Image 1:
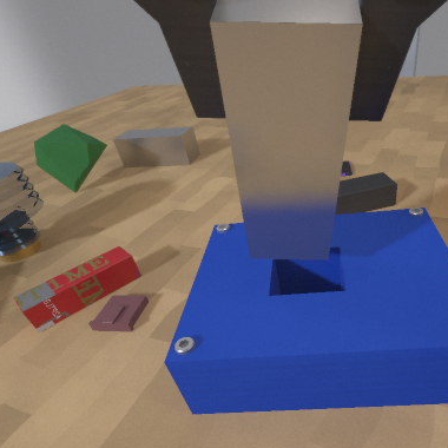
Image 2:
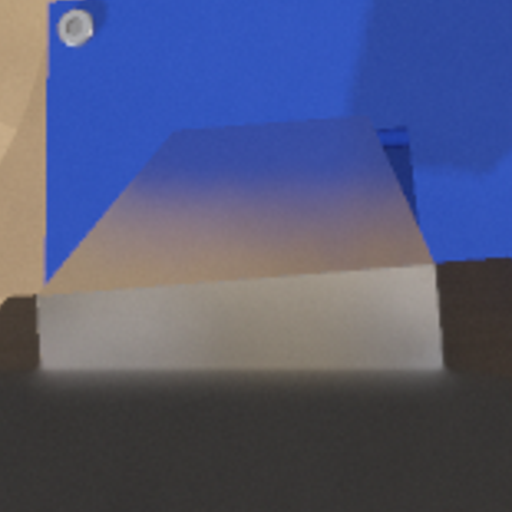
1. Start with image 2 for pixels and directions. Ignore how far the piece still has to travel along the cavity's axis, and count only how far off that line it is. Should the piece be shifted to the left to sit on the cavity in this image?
No
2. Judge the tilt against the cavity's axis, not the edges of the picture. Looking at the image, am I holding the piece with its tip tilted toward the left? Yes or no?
Yes
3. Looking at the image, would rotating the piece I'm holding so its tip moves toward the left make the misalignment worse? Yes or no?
Yes
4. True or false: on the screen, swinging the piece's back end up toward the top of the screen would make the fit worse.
False
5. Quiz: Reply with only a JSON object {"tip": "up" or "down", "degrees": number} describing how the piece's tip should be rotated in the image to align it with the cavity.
{"tip": "down", "degrees": 17}
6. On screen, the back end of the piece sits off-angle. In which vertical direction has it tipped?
Down
